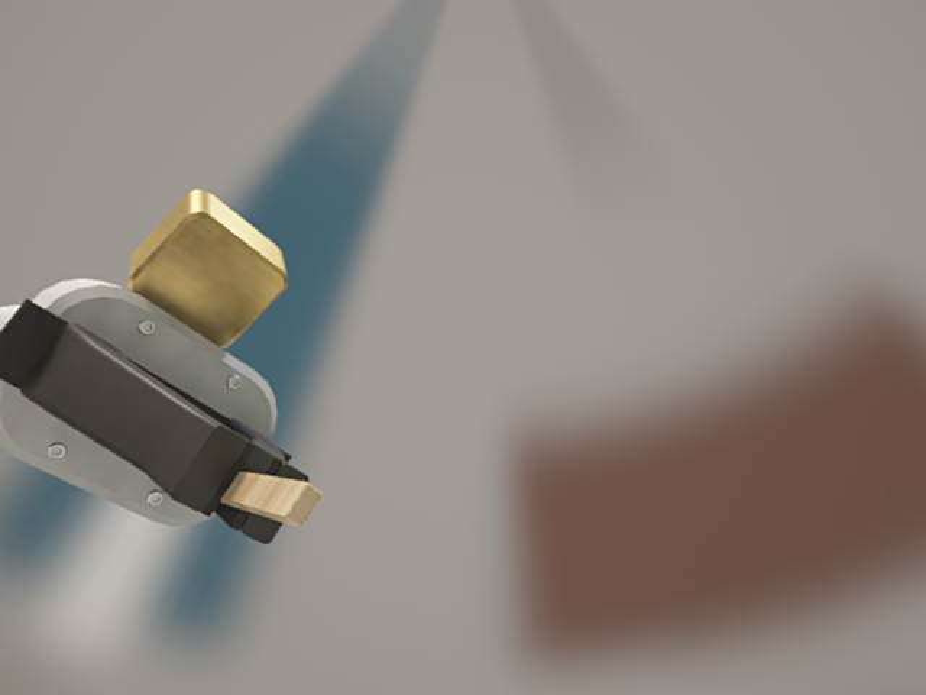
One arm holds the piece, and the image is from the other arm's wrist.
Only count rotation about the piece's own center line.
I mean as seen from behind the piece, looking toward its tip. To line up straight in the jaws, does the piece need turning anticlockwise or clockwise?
Clockwise
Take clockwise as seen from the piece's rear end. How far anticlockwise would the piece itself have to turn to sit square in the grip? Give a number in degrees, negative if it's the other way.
-6.7
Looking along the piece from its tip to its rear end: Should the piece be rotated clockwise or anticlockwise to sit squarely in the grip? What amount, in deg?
Anticlockwise, 6.7°
